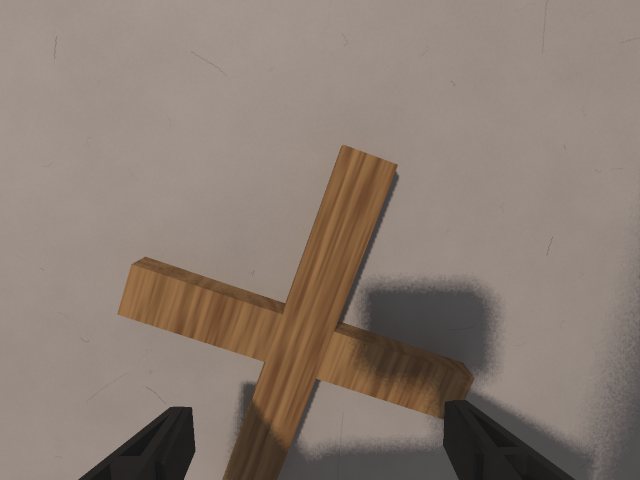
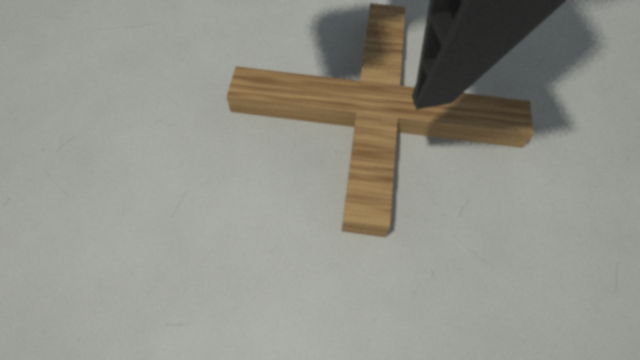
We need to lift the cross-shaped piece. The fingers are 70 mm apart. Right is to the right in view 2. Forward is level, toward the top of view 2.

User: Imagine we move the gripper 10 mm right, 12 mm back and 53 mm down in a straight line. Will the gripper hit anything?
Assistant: Yes.
